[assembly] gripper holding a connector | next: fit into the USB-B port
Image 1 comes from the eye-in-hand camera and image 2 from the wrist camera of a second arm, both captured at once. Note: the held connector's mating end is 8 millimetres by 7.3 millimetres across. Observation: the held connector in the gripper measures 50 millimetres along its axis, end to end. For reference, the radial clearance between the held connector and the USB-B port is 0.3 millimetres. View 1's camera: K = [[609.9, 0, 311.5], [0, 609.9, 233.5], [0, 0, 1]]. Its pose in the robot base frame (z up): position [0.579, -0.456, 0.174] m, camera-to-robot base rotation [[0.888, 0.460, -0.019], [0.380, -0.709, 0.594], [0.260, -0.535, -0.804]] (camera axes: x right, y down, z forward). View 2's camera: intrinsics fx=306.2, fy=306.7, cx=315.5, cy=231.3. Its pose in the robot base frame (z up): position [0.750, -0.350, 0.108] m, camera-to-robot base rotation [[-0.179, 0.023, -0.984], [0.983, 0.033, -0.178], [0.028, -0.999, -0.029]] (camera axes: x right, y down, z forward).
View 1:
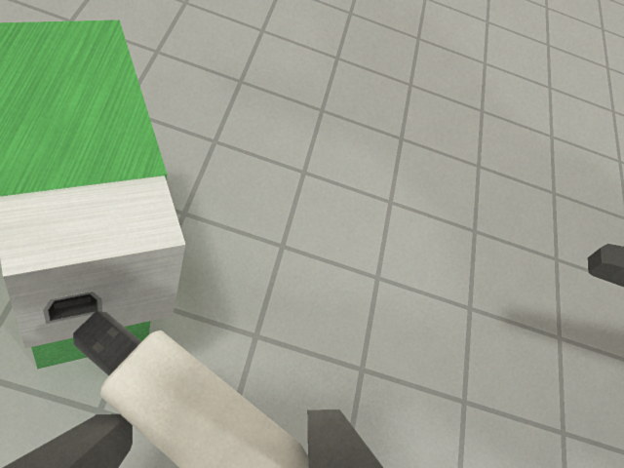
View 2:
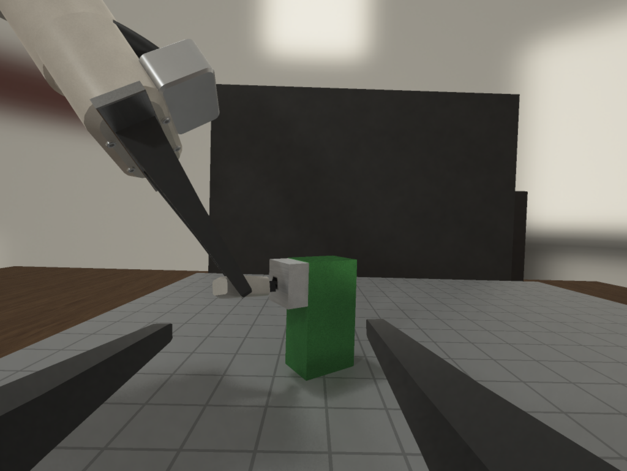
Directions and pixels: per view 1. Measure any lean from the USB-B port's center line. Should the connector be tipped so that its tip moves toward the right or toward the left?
Its tip should move toward the right.

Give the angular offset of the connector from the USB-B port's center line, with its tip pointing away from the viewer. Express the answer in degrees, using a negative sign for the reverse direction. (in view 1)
10

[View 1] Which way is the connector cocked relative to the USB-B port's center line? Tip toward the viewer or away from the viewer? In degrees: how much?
away, 10 degrees

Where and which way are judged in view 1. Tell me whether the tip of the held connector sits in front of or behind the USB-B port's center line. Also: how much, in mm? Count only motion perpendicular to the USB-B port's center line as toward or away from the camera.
behind, 2.2 mm

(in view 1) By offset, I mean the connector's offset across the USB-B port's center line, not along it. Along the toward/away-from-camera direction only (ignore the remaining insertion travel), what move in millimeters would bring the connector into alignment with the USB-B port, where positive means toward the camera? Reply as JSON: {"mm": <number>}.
{"mm": 2.2}

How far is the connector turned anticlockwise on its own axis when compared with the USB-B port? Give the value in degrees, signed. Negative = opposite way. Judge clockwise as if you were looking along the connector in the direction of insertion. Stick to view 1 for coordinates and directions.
16
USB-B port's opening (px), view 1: (73, 306)
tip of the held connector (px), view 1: (90, 328)
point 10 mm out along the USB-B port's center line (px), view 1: (83, 356)
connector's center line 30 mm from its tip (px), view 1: (209, 430)
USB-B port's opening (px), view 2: (274, 282)
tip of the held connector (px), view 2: (270, 286)
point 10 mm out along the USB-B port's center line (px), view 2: (261, 284)
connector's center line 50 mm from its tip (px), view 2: (220, 286)
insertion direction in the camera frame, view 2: [0.83, 0.01, 0.56]
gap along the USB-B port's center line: 4.2 mm
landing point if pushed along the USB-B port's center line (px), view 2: (276, 286)
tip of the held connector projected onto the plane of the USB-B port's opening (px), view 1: (86, 308)
